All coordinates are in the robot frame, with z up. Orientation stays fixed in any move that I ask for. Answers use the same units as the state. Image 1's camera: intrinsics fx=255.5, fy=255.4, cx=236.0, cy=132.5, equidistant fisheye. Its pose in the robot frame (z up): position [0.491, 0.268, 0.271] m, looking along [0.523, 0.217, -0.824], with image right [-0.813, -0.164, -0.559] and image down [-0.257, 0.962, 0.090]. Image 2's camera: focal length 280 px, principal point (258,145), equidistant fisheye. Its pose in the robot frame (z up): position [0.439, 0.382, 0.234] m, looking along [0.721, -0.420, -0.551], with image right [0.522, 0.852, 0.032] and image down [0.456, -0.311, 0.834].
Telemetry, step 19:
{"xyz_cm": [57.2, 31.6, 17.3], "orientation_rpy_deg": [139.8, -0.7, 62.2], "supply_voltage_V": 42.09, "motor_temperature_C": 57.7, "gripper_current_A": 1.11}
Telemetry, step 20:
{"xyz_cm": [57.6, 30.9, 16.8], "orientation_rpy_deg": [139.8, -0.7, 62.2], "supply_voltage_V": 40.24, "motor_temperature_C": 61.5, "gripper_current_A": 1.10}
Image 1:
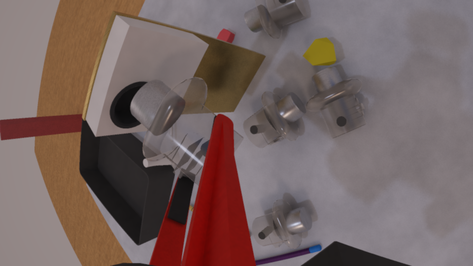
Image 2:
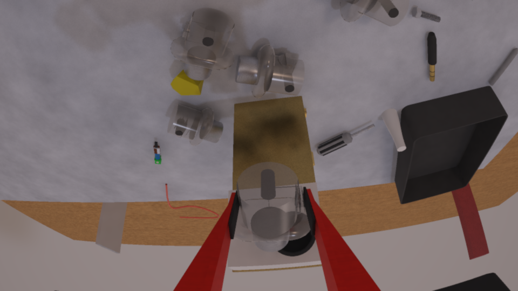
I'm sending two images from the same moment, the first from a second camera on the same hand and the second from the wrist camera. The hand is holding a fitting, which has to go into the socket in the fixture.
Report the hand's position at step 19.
[57.2, 31.6, 17.3]

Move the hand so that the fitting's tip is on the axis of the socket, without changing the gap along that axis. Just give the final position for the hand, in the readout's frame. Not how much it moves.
[58.2, 32.3, 16.3]
